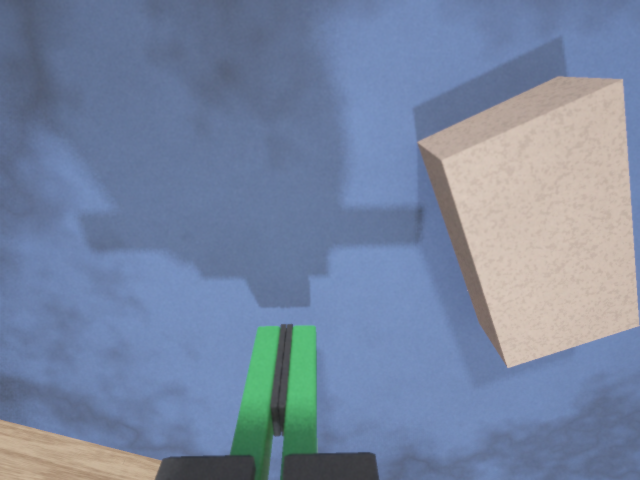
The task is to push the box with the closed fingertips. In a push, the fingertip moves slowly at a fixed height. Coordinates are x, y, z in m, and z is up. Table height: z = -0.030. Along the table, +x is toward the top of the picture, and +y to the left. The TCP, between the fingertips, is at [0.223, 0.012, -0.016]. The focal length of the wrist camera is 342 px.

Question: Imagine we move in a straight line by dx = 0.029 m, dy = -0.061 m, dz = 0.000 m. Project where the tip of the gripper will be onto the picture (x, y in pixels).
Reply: [510, 253]

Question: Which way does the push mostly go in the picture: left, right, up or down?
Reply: right

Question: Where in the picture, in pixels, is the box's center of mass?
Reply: [530, 235]

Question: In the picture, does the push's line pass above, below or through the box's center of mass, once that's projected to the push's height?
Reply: Through it

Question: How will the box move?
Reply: It slides along with almost no turn.

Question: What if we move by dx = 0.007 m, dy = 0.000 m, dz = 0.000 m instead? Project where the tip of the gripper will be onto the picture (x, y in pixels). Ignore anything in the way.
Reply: [287, 320]

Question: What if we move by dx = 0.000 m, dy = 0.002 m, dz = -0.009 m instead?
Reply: [285, 318]

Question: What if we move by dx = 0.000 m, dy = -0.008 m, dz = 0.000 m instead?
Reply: [313, 337]
